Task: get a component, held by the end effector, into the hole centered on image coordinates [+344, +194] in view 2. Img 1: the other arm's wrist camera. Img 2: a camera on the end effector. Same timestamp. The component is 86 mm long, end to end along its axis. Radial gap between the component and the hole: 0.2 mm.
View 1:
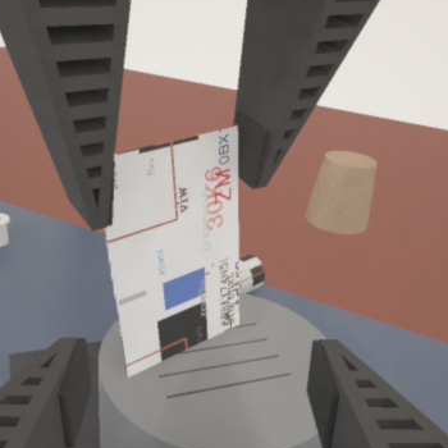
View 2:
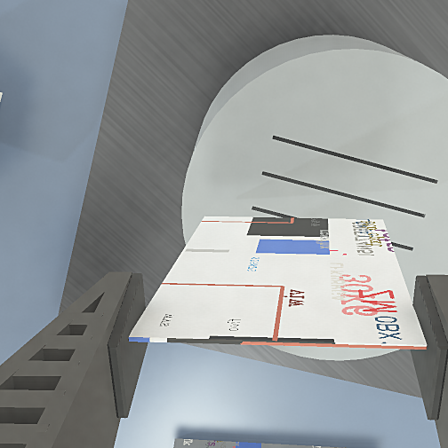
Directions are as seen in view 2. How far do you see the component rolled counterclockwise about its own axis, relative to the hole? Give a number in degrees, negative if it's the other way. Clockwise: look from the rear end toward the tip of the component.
16
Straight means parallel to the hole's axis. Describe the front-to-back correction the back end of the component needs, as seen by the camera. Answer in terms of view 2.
Leaning away from the camera
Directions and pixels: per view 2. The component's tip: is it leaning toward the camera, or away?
away
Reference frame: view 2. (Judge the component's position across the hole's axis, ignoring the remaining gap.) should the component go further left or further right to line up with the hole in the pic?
further right
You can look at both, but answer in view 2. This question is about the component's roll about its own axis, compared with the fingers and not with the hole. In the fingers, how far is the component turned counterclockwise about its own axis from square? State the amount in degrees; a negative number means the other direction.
0
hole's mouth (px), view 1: (211,348)
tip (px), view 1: (186,349)
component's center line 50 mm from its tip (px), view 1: (178,239)
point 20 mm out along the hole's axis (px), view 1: (215,311)
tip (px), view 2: (293,219)
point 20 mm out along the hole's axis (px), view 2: (354,215)
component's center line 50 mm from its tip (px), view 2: (285,275)
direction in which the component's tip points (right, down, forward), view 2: [0.05, -0.21, 0.98]
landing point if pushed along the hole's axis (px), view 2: (291,209)
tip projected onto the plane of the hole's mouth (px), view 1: (184,367)
